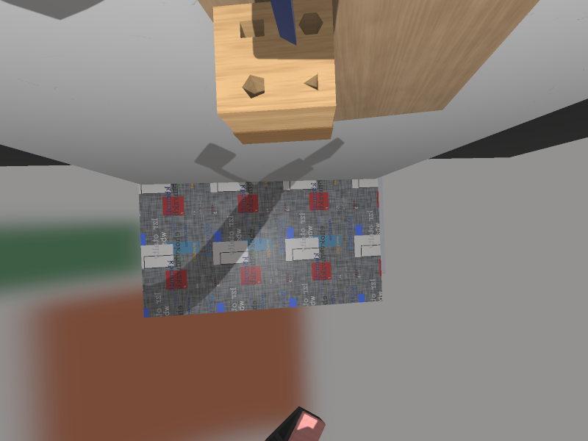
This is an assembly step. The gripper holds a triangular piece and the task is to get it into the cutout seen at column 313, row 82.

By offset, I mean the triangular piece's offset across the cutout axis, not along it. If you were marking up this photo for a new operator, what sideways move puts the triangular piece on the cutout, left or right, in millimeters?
Right, 12 mm
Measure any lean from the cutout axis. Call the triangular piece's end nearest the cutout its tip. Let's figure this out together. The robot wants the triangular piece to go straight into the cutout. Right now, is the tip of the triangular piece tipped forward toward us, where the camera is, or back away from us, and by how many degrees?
Back away from us, 13 degrees.
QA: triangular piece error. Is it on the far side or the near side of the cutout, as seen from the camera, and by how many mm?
Far side, 9 mm
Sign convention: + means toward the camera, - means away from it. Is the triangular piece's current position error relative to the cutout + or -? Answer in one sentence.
The error is -.
